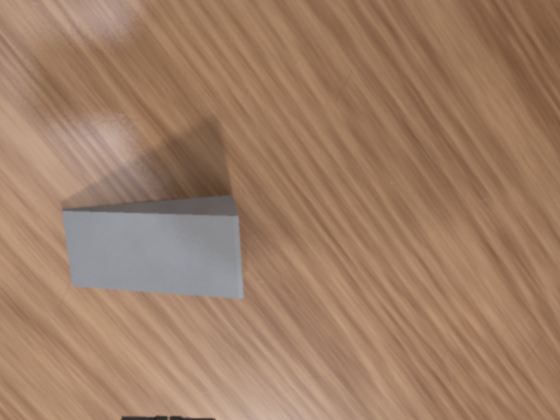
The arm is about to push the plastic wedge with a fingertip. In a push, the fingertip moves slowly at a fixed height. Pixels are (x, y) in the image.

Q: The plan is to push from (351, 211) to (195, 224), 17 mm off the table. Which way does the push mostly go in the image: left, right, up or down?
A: left

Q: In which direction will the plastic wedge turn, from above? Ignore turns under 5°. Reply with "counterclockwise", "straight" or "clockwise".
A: counterclockwise
